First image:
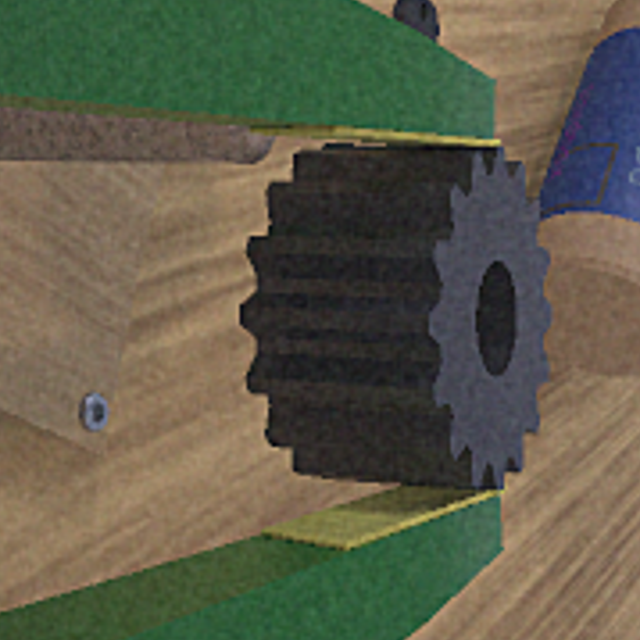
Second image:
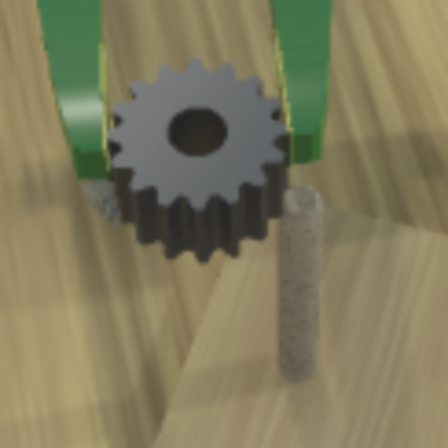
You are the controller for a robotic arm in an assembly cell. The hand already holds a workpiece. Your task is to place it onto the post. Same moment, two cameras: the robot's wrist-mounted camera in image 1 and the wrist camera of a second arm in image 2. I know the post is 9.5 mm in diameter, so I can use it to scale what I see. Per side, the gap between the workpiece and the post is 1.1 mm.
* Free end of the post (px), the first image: [261, 118]
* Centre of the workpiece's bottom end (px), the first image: [322, 311]
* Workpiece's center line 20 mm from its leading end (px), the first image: [488, 318]
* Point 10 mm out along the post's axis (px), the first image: [335, 118]
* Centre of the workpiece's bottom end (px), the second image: [201, 189]
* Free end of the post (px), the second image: [299, 199]
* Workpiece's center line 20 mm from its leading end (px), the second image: [197, 134]
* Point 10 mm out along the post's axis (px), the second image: [299, 171]
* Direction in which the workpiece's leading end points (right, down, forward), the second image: [-0.01, 0.57, 0.82]
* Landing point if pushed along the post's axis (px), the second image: [202, 211]
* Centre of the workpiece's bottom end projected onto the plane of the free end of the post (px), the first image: [264, 308]
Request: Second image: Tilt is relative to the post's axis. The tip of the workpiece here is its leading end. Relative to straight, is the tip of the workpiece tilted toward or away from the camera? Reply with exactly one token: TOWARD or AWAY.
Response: AWAY
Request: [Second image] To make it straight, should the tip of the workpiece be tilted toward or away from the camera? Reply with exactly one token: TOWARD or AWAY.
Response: TOWARD
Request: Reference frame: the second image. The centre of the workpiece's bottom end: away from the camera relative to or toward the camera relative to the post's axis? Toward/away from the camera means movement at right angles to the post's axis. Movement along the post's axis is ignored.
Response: Toward
